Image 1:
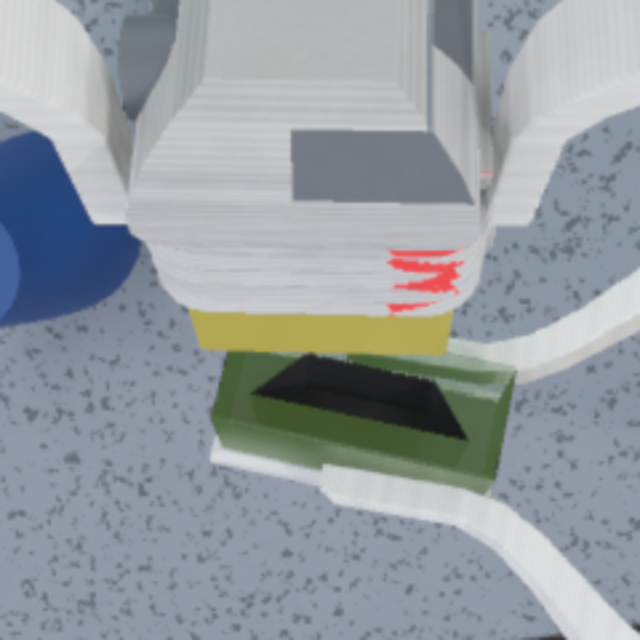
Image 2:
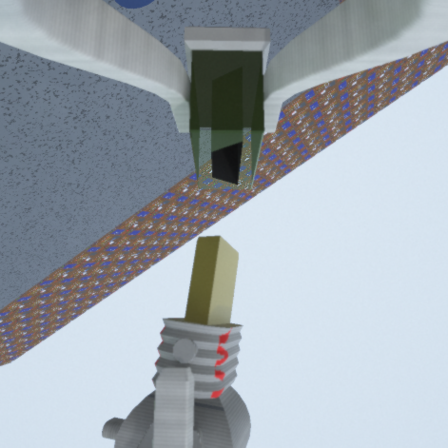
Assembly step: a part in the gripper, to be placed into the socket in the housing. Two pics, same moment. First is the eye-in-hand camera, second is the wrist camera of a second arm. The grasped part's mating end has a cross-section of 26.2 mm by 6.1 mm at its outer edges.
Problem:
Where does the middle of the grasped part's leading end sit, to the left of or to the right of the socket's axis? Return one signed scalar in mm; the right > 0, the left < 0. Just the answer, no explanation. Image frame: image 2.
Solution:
-1.7

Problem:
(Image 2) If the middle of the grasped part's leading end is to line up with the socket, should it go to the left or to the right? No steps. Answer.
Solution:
right

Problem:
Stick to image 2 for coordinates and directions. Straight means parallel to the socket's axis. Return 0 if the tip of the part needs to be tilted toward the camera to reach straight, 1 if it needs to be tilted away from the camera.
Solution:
1

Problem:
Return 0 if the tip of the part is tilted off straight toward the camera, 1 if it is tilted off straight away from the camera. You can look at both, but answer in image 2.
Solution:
0

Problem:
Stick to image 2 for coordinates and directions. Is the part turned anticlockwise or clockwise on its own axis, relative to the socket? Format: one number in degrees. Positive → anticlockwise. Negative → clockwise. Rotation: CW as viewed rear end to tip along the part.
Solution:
11

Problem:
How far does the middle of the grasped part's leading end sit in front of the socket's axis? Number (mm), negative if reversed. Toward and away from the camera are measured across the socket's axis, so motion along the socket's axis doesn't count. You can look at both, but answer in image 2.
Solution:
-5.4
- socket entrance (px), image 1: (364, 391)
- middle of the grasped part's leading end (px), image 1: (324, 328)
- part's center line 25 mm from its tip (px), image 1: (316, 207)
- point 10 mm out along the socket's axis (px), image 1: (367, 370)
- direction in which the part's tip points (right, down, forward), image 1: [0.01, 0.37, 0.93]
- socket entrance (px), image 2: (225, 165)
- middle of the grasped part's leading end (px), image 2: (218, 243)
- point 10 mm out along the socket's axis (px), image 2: (225, 207)
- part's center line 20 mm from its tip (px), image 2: (205, 334)
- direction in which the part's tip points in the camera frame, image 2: [0.13, -0.96, 0.26]
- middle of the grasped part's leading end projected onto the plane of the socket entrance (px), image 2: (218, 173)
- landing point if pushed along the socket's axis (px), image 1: (324, 369)
